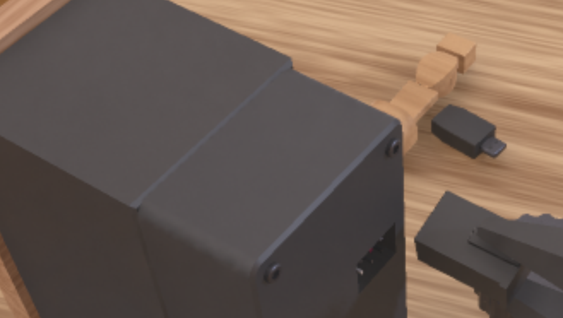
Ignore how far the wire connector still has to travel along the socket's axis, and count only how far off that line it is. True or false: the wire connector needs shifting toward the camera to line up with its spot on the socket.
True
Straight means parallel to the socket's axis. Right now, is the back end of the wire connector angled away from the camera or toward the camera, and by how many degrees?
Away from the camera, 4 degrees
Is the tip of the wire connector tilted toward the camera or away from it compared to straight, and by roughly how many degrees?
Toward the camera, 4°
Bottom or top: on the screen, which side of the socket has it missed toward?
top
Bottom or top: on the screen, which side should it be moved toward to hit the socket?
bottom
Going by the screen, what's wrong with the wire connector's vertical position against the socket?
It's high
